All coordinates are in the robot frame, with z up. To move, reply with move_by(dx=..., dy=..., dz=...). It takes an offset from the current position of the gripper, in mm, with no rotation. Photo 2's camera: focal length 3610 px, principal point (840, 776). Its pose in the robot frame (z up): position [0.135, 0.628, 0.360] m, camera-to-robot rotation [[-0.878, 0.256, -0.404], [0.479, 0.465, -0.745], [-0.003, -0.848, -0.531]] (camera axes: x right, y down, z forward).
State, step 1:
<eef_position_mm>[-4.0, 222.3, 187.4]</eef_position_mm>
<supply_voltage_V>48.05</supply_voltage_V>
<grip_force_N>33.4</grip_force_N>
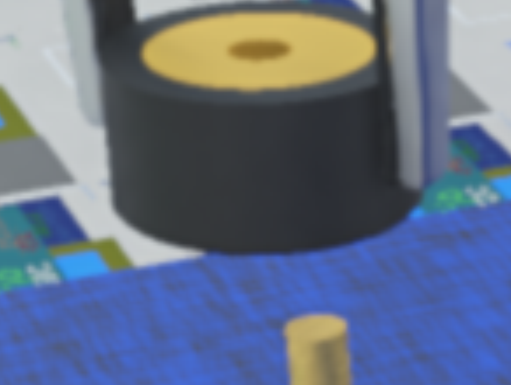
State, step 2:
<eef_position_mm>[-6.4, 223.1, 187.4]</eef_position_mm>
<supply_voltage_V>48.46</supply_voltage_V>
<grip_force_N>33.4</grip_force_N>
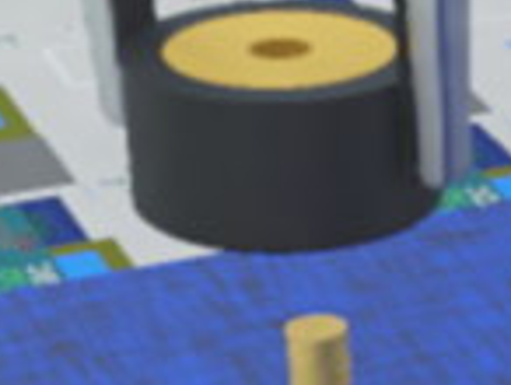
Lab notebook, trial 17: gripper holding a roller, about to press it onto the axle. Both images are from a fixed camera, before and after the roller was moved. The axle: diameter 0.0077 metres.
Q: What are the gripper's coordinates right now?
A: [-6.4, 223.1, 187.4]
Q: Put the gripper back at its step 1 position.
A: move_by(dx=2.4, dy=-0.8, dz=0.0)
